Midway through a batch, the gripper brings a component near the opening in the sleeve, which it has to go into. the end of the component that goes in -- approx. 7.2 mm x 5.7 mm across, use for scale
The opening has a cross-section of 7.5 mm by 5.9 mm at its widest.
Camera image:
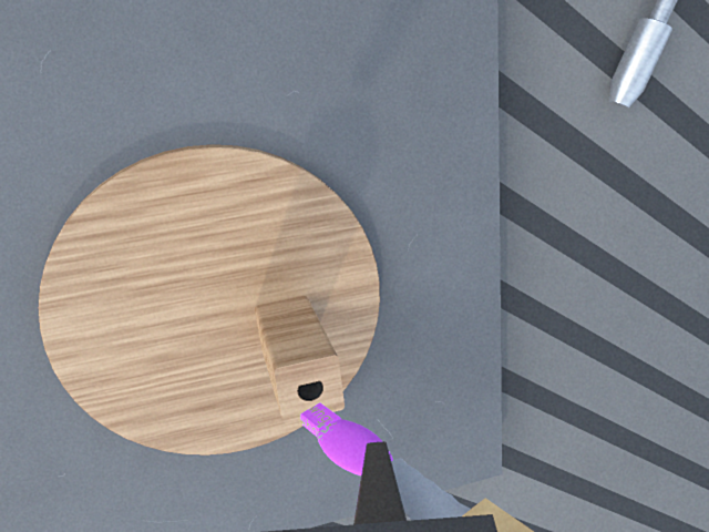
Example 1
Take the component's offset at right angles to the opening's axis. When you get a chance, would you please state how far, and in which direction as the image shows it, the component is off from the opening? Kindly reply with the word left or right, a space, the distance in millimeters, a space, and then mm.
left 1.9 mm
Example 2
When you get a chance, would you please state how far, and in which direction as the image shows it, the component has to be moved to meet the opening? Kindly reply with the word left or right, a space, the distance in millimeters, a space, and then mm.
right 1.9 mm
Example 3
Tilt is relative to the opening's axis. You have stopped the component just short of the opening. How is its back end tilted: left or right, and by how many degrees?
Right, 20°
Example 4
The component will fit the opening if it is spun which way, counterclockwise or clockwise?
clockwise
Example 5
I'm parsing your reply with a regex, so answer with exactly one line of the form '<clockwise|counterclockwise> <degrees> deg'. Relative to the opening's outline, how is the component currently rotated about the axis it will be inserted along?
counterclockwise 6 deg
